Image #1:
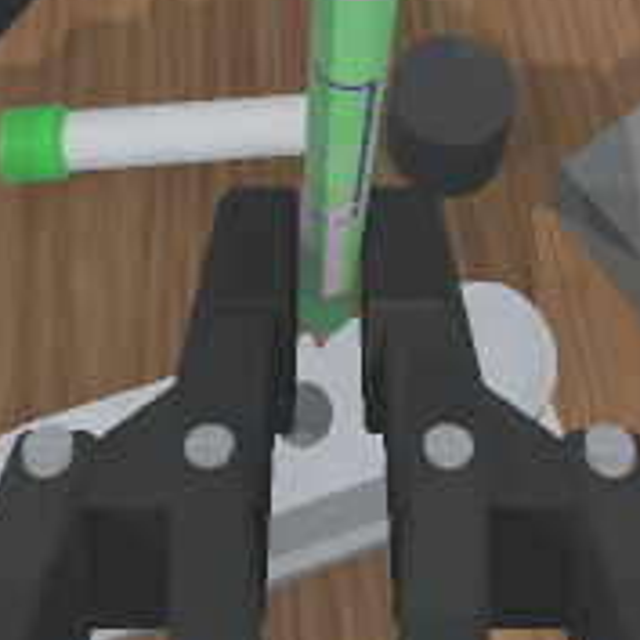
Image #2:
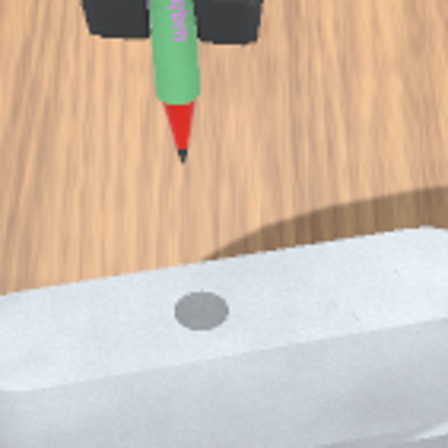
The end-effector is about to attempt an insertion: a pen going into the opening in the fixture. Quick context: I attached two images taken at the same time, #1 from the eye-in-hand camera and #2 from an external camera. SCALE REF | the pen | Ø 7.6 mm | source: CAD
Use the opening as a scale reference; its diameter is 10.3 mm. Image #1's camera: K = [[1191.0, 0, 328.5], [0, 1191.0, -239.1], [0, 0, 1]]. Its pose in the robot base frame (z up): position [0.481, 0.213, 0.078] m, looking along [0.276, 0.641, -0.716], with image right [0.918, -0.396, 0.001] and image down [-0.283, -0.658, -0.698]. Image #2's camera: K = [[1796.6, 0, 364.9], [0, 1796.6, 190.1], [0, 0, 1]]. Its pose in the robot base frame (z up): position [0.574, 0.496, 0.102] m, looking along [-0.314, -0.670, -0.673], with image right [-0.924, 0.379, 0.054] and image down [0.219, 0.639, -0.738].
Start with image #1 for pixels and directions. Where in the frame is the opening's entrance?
(302, 413)

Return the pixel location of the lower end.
(319, 346)

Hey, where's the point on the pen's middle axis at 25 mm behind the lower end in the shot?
(325, 282)

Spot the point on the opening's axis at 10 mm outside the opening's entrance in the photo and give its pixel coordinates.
(301, 395)

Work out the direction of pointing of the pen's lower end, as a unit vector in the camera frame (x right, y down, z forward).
[-0.04, 0.70, 0.72]

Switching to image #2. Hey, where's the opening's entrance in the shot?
(201, 310)

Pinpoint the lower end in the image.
(183, 162)

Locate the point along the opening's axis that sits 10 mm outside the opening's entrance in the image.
(200, 273)

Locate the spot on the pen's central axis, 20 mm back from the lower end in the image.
(176, 73)

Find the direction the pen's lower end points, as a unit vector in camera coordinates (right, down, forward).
[-0.01, 0.74, 0.67]

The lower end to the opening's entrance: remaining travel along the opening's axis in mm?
36.2 mm

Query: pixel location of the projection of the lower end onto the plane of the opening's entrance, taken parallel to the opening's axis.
(186, 306)

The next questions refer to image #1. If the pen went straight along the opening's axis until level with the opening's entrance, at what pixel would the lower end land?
(320, 420)
